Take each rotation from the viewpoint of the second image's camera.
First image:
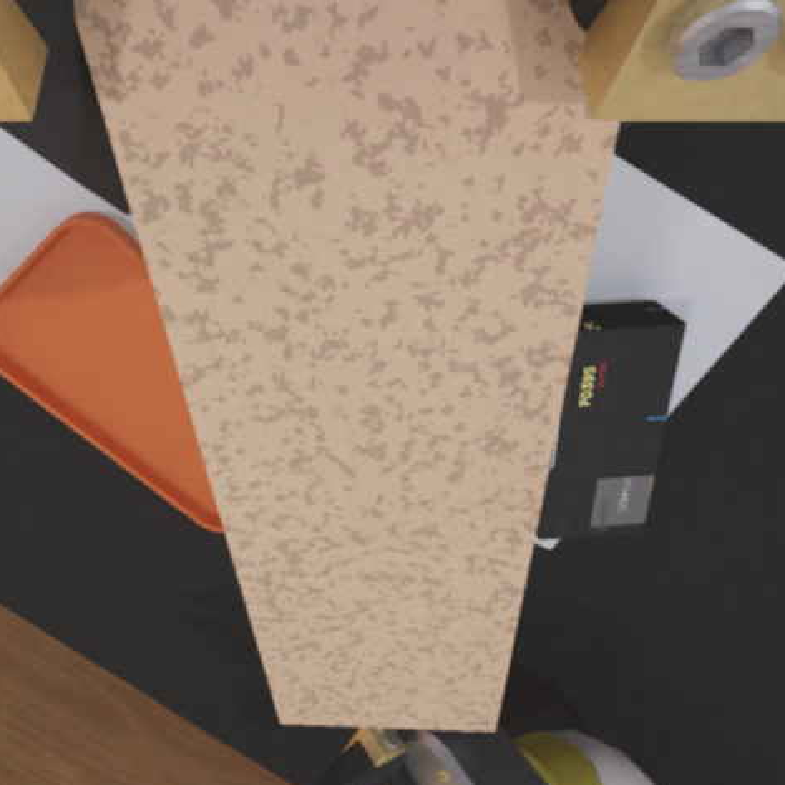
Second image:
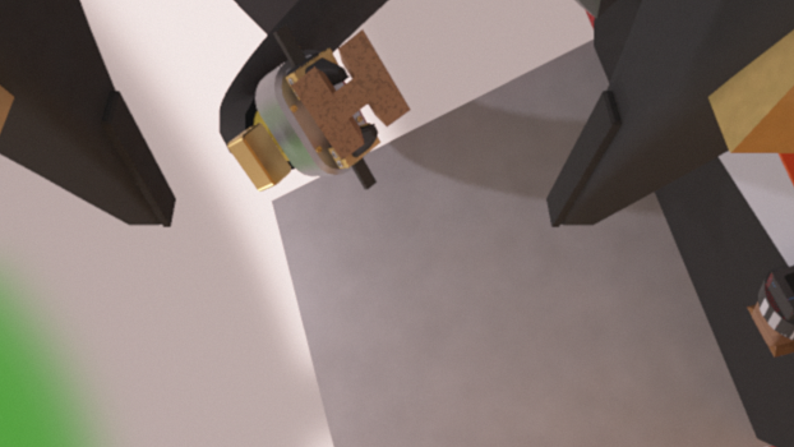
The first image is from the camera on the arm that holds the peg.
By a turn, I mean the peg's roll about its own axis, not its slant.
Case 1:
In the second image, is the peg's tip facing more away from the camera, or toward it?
Toward
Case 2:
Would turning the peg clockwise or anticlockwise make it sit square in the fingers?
Clockwise
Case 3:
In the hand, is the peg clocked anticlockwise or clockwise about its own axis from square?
Anticlockwise
